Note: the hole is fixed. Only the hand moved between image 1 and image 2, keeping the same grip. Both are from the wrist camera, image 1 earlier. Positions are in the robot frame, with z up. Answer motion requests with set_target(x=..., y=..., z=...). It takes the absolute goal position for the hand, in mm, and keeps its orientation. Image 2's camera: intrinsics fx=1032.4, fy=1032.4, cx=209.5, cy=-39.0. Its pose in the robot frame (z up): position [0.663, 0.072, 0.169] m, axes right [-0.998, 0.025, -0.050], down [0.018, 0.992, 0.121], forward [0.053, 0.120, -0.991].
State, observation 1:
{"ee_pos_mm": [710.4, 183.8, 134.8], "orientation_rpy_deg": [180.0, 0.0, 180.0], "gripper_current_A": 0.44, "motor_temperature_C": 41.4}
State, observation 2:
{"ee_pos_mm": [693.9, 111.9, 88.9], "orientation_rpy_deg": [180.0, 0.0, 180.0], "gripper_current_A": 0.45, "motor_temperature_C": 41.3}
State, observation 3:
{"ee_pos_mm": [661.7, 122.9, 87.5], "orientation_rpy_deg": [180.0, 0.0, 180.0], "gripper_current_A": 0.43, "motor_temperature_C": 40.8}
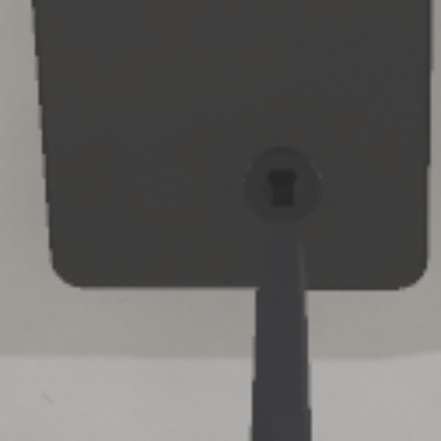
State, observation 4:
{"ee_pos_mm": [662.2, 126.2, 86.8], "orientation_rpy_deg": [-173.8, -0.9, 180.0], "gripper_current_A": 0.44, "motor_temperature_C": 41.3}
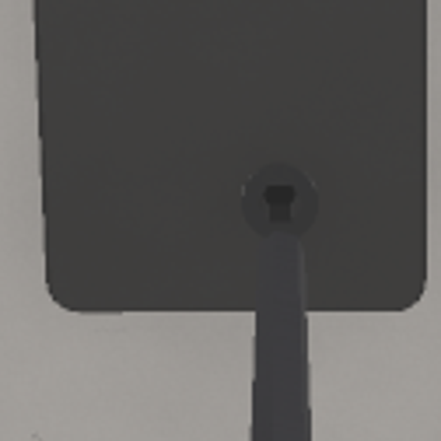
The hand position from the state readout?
[662.2, 126.2, 86.8]
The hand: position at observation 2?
[693.9, 111.9, 88.9]
